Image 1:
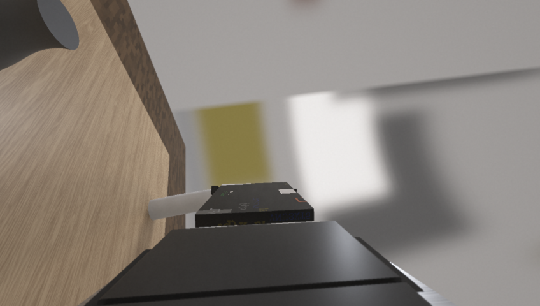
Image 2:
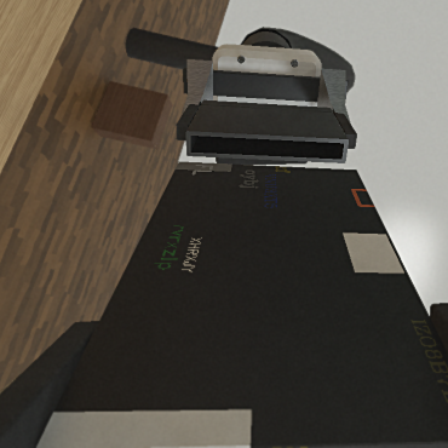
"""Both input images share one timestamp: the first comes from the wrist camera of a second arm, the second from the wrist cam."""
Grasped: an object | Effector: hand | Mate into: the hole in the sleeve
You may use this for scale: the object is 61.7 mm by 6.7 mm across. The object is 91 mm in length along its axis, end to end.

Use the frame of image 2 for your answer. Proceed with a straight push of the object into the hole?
Yes. It's lined up and straight, so guide it straight in.
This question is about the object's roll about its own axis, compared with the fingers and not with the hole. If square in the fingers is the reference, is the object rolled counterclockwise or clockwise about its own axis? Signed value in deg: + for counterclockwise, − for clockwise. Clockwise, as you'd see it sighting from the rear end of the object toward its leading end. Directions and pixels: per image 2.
-4
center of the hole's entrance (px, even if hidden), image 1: (256, 238)
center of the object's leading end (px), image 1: (255, 218)
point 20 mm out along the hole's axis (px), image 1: (256, 221)
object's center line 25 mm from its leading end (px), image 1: (255, 205)
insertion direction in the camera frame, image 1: [0.08, 0.01, -1.00]
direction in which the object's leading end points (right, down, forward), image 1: [0.08, 0.02, -1.00]
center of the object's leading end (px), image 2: (269, 174)
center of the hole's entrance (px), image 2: (268, 147)
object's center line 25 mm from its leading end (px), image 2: (269, 211)
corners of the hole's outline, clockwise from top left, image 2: (190, 135), (344, 143), (341, 159), (190, 152)
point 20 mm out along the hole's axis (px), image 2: (269, 168)
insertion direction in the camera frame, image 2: [-0.07, -0.39, 0.92]
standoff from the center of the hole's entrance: 24.8 mm
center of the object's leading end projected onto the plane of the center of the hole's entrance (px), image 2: (268, 147)
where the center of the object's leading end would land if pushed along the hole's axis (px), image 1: (256, 238)
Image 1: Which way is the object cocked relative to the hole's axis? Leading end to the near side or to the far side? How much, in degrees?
0°
